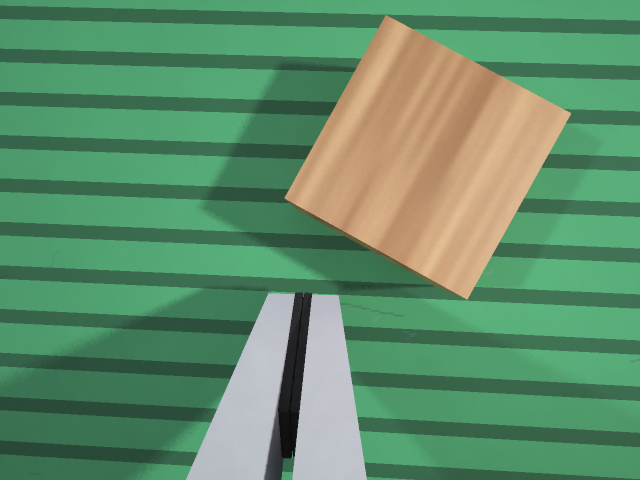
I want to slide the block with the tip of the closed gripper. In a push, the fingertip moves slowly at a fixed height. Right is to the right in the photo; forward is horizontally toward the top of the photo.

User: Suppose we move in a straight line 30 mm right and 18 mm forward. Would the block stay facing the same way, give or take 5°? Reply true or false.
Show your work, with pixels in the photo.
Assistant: The push goes from [304, 314] to [418, 248].
In the photo, it goes mostly right.
The center of mass is at [413, 168].
The push's line passes below the center of mass.
Pushing right, below the center of mass, turns it counterclockwise.
Answer: false
